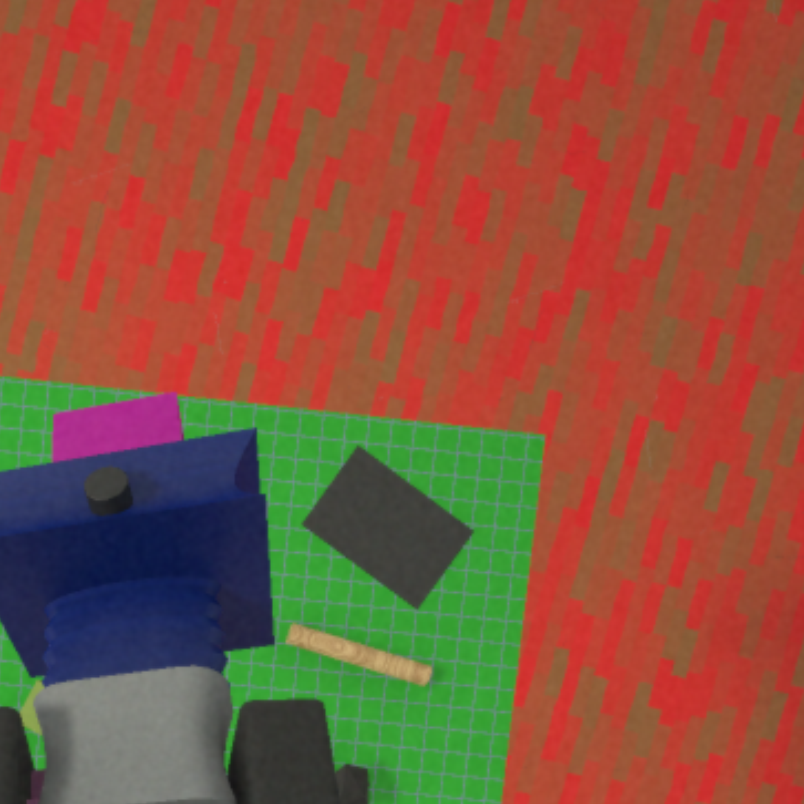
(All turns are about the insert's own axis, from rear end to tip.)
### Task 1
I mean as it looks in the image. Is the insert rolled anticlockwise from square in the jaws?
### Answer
yes

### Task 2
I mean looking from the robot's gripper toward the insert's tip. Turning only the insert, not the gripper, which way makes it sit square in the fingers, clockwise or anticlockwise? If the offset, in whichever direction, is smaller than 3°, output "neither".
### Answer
clockwise
